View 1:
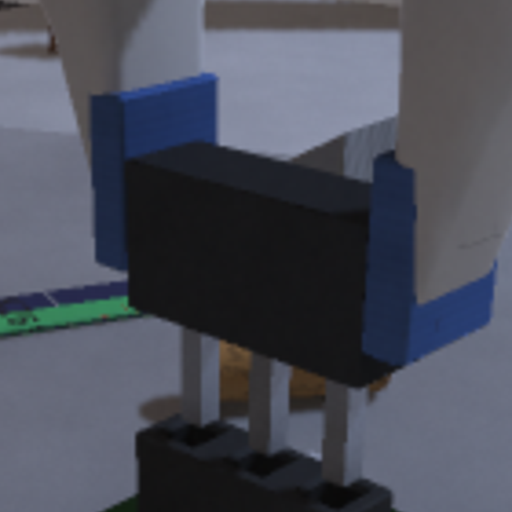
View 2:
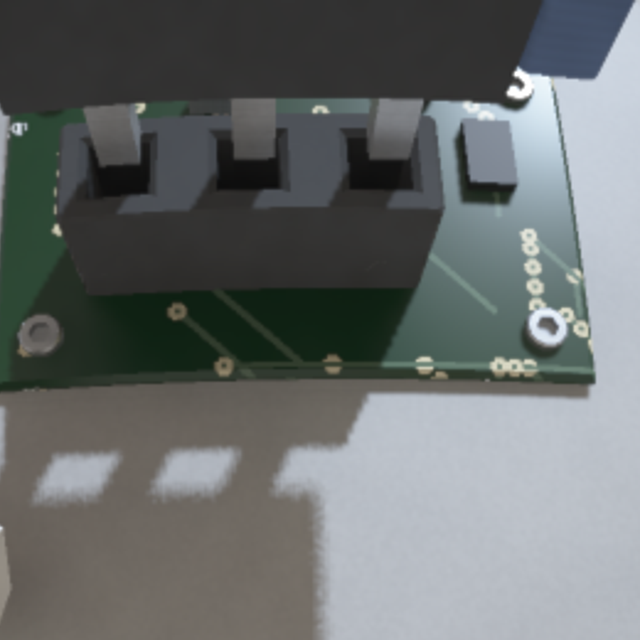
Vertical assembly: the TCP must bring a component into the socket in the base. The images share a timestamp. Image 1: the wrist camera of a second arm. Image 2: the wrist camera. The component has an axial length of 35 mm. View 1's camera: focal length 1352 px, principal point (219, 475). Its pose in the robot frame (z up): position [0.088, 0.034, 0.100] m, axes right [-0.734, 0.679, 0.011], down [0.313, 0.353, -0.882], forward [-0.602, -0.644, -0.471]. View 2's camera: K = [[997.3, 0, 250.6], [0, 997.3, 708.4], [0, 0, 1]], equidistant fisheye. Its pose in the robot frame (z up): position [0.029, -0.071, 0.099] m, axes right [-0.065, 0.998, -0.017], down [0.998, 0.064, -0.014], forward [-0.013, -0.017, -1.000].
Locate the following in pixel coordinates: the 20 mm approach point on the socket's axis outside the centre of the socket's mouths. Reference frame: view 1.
(263, 314)
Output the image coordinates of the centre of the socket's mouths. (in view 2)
(248, 160)
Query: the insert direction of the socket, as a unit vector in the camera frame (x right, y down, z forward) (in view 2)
[0.02, 0.01, 1.00]
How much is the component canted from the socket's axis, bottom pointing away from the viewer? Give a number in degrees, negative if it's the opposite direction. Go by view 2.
0
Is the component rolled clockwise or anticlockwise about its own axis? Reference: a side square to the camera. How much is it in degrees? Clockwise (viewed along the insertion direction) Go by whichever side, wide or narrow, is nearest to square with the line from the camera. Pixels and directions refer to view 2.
0°
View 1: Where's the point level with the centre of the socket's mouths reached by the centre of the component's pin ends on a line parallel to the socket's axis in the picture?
(267, 458)
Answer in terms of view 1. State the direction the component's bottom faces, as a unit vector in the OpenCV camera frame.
[-0.01, 0.88, 0.48]
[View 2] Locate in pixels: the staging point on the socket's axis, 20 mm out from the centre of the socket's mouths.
(243, 24)
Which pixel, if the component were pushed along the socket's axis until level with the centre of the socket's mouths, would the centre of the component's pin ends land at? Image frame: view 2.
(254, 151)
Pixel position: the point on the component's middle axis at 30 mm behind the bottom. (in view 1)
(274, 221)
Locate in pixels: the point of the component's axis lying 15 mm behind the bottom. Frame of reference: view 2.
(251, 42)
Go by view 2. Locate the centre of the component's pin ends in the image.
(254, 142)
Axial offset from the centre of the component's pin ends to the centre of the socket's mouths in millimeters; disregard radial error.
2 mm
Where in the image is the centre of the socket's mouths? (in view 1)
(259, 459)
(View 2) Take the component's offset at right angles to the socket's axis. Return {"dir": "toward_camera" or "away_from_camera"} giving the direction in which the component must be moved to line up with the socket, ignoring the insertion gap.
{"dir": "toward_camera"}
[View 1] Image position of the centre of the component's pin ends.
(267, 446)
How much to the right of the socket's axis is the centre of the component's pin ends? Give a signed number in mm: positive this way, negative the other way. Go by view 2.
1
